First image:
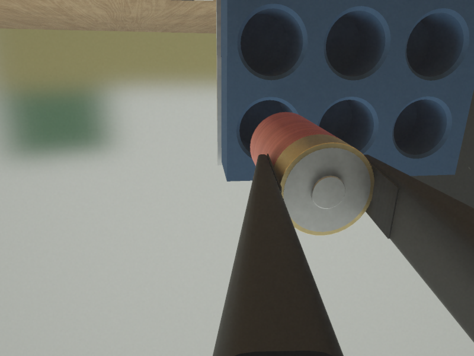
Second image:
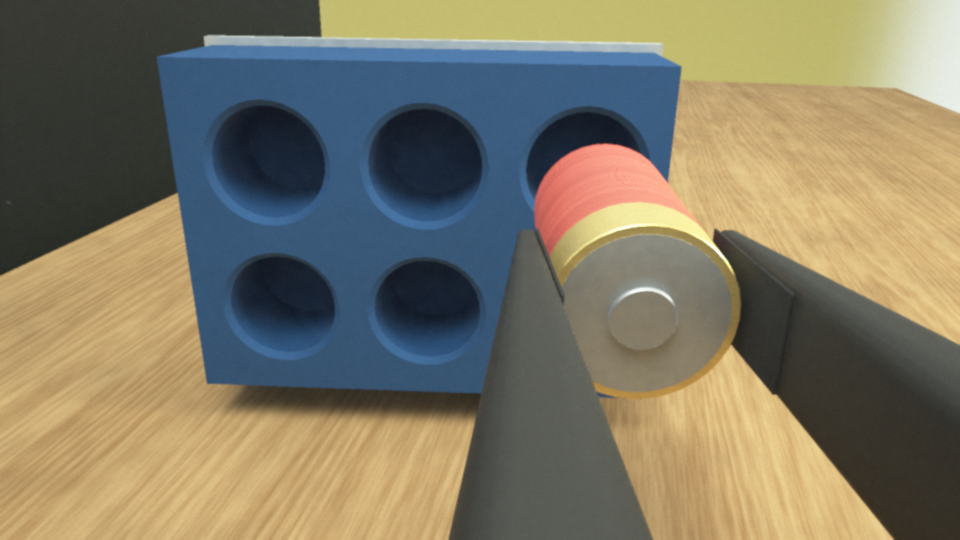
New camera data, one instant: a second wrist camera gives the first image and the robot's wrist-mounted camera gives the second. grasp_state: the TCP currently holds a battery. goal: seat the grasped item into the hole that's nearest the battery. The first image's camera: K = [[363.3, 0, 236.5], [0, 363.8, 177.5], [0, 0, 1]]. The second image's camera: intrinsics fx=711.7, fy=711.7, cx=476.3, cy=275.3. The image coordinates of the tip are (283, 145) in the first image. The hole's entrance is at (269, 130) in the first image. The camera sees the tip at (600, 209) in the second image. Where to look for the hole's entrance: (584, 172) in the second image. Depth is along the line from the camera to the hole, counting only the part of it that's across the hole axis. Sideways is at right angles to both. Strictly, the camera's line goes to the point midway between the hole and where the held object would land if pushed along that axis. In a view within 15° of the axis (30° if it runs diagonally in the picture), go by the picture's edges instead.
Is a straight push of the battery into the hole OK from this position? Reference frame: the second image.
Yes. It's lined up and straight, so push it straight in.
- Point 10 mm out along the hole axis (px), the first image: (272, 134)
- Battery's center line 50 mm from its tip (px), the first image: (316, 180)
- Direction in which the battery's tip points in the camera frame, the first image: [-0.12, -0.33, 0.94]
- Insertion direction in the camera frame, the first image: [-0.12, -0.33, 0.94]
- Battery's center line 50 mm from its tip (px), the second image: (632, 290)
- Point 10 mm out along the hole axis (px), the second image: (588, 181)
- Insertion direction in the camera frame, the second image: [0.04, -0.38, 0.92]
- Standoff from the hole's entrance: 36.5 mm
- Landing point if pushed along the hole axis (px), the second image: (586, 173)
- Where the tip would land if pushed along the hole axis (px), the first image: (268, 130)
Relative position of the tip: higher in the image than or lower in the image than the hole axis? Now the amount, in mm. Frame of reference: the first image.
Higher, 0.2 mm
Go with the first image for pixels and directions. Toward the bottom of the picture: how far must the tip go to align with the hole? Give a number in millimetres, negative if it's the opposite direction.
0.2
